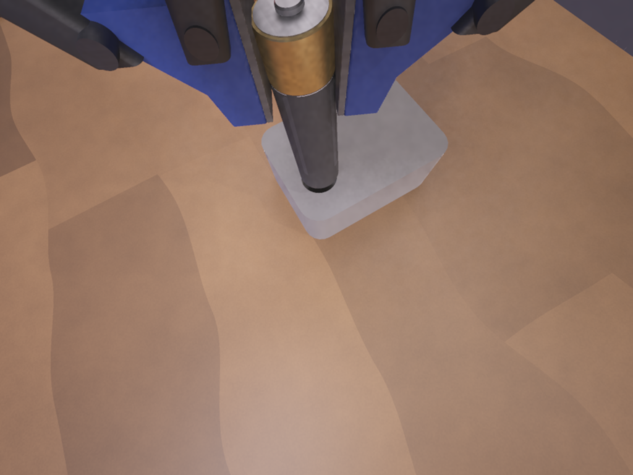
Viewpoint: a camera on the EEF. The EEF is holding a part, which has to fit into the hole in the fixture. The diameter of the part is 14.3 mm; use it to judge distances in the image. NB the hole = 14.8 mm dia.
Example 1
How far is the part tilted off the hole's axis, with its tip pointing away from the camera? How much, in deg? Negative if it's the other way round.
+0.4
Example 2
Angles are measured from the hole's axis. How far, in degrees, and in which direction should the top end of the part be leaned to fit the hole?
3.5° to the right
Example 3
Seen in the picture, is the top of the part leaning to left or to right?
left
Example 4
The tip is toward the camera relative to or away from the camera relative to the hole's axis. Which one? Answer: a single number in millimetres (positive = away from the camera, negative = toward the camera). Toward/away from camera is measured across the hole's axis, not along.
-3
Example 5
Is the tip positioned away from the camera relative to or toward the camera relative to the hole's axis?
toward
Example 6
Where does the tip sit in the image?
(319, 171)
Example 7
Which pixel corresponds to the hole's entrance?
(319, 176)
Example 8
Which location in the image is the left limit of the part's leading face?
(300, 173)
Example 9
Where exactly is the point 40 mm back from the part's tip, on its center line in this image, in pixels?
(300, 66)
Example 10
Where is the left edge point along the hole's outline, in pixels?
(301, 178)
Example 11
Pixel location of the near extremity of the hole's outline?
(320, 193)
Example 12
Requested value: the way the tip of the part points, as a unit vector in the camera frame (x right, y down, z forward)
[0.10, 0.27, 0.96]
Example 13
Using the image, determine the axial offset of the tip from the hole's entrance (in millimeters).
9 mm
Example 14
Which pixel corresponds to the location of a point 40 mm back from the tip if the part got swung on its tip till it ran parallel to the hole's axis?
(312, 64)
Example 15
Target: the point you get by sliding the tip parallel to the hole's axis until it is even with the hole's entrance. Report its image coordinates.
(320, 183)
